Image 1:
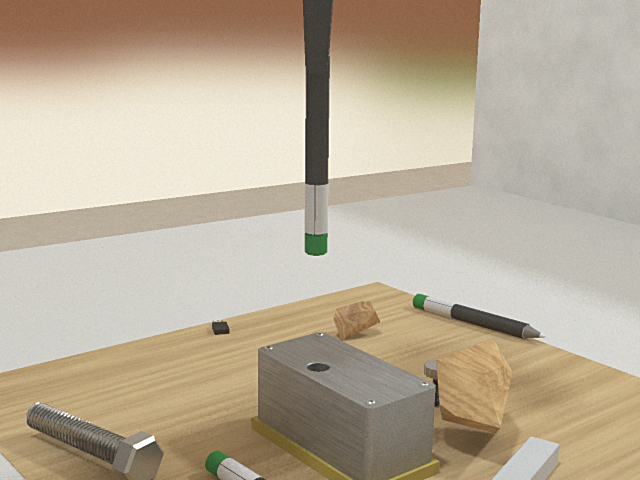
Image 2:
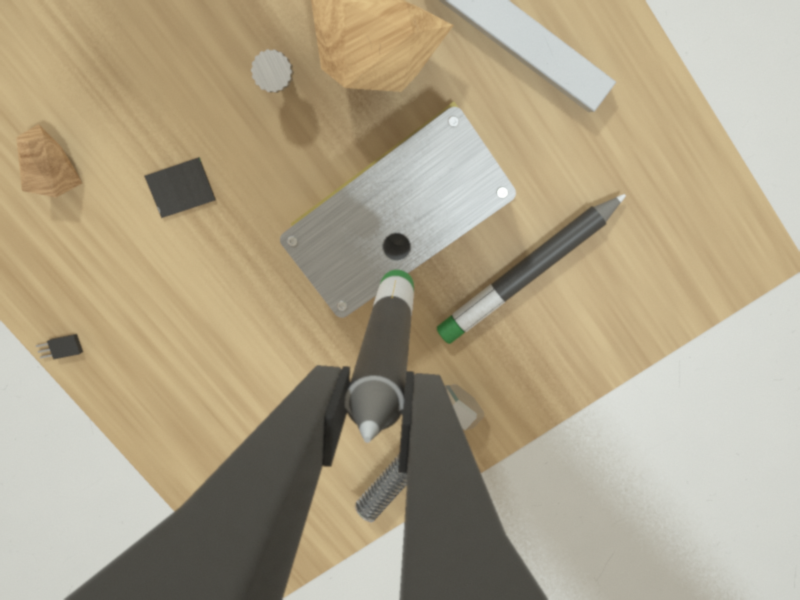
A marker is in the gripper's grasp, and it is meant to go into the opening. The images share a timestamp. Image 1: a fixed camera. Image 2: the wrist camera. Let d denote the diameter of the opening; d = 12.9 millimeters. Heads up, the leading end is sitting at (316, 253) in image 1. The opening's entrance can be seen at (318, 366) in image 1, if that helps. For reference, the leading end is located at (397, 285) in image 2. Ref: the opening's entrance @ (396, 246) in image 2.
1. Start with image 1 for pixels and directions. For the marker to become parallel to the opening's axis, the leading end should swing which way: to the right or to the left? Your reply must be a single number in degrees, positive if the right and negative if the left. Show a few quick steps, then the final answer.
Leading end at (316, 253)
50 mm back along its center line: (316, 161)
If it were straight, that would be at (317, 161)
The difference has a component of 0.6 px to the left
At about 1.91 px/mm, that's 0.6 / 1.91 = 0.3 mm
Its tail end leans asin(0.3 / 50) = 0° that way
So: 0

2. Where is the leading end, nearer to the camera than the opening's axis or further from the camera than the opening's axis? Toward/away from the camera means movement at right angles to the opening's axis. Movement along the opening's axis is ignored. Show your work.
Leading end at (316, 253), opening at (318, 366)
Gap along the axis ≈ 67.2 mm
Pushed straight in, it lands at (314, 369)
Its miss has a component of 2.5 px nearer to the camera
Scale that way ≈ 0.71 px/mm
Offset = 2.5 / 0.71 = 3.5 mm
So: nearer

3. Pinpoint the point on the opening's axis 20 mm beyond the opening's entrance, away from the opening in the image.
(318, 333)

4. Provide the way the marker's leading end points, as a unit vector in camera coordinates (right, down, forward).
[-0.01, 0.97, 0.26]

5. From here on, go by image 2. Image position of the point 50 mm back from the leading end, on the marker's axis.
(389, 326)

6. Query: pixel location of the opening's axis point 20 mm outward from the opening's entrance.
(394, 254)

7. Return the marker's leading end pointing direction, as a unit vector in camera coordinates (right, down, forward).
[0.04, -0.26, 0.97]

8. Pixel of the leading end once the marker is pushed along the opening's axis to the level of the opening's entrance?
(404, 252)
